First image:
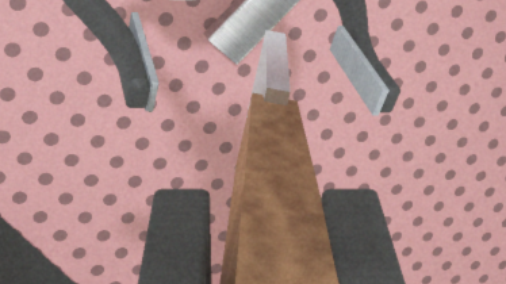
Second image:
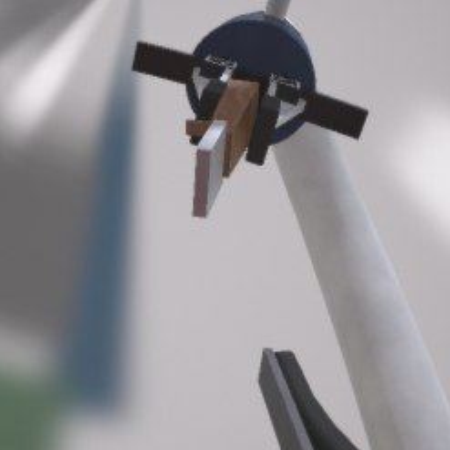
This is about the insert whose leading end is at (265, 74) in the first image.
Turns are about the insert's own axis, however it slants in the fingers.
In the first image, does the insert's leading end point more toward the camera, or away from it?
Away
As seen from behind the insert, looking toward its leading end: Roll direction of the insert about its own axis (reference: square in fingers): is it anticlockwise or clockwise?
Clockwise
